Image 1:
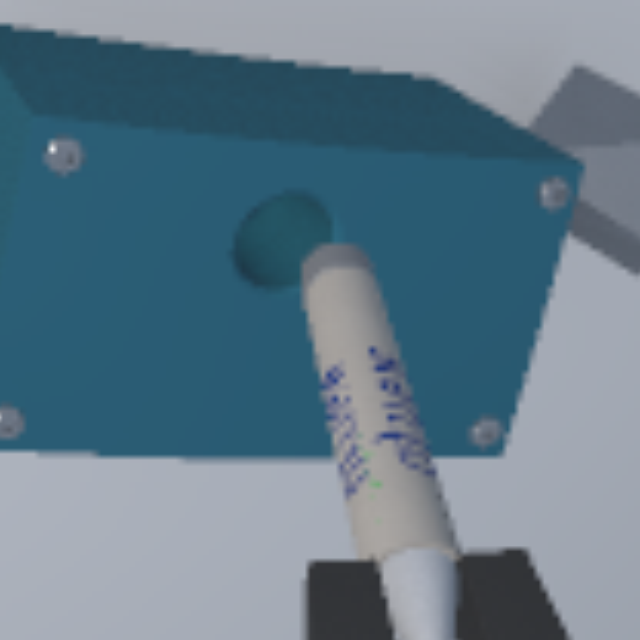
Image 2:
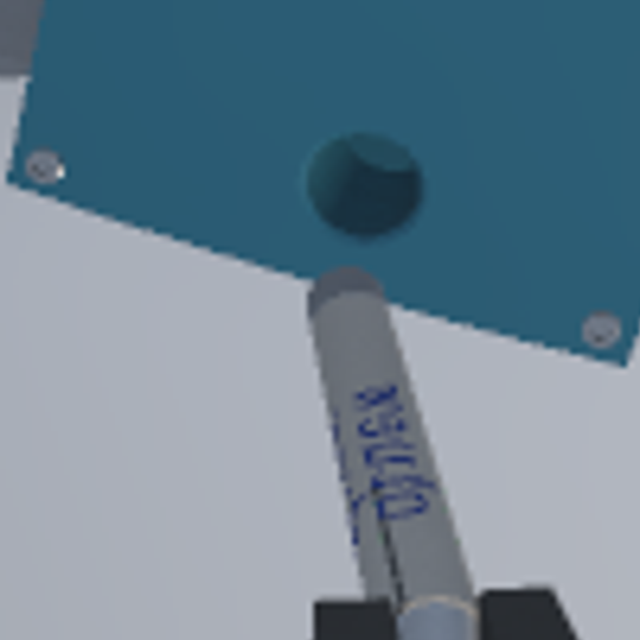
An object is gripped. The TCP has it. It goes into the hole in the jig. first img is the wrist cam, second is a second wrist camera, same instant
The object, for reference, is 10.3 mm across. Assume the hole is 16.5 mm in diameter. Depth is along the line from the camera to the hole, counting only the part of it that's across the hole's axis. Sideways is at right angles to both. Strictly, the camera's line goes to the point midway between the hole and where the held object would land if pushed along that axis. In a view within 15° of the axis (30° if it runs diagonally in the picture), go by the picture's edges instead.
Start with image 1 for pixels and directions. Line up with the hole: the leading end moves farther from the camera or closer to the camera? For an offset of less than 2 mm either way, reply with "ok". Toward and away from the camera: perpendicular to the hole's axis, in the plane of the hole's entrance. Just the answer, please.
Farther
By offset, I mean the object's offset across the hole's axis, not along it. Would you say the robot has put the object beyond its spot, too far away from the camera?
No
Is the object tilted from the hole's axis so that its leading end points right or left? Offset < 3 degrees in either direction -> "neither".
Right
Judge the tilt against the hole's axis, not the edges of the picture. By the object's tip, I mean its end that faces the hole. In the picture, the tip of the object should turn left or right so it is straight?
left
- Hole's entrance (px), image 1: (287, 245)
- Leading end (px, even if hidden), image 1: (335, 271)
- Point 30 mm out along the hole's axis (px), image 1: (366, 321)
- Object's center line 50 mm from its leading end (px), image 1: (381, 451)
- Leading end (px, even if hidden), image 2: (344, 297)
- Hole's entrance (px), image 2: (361, 188)
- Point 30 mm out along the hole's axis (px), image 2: (318, 277)
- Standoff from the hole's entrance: 23.9 mm
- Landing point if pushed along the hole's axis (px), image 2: (376, 226)
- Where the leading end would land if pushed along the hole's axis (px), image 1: (274, 214)
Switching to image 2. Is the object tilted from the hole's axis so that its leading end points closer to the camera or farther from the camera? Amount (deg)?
Farther, 7.1 degrees
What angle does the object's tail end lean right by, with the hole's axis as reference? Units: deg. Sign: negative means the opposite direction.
+15.7
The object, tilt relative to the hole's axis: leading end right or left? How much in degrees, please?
Left, 15.7 degrees
